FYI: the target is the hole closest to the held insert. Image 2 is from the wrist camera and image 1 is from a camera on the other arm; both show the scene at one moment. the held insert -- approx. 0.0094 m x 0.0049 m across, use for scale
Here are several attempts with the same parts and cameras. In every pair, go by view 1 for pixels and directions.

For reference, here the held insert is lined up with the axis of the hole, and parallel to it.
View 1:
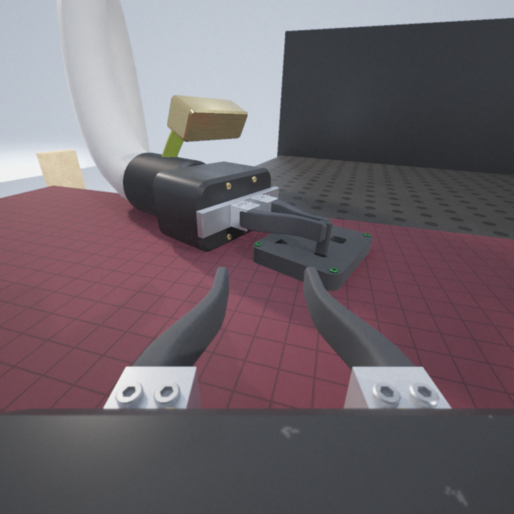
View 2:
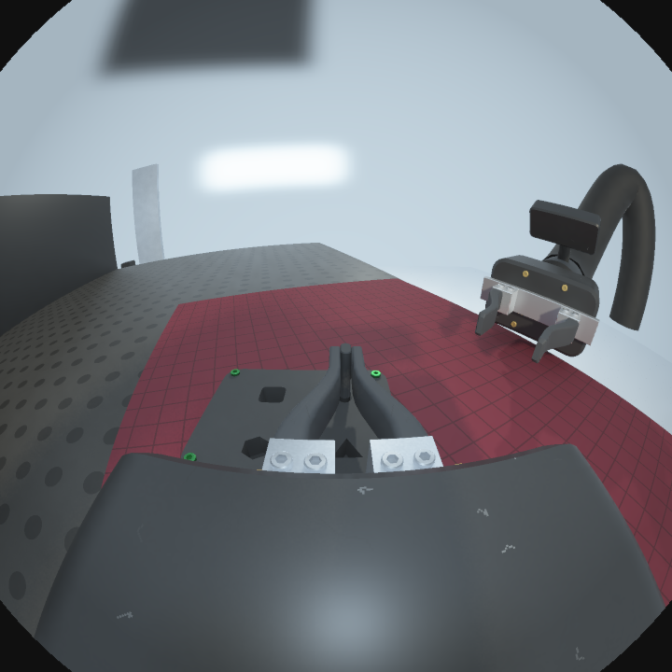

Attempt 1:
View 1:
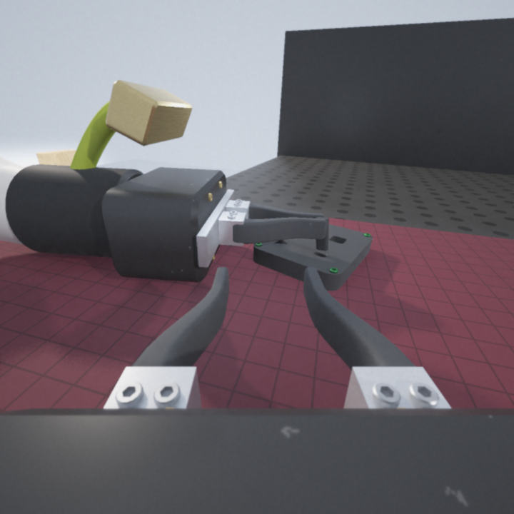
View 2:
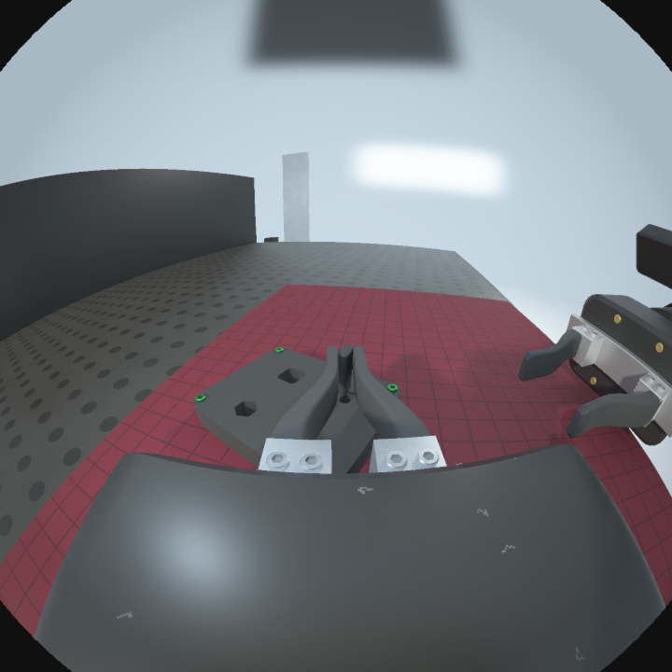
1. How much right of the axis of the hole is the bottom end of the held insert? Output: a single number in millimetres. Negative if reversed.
0.3
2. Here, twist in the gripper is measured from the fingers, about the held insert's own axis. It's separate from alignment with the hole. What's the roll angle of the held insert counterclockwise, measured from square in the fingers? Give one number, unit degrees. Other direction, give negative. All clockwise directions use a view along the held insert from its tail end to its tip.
-25
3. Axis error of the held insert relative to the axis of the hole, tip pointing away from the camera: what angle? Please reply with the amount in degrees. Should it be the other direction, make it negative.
3
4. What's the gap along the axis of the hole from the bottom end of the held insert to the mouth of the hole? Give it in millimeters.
3.9 mm
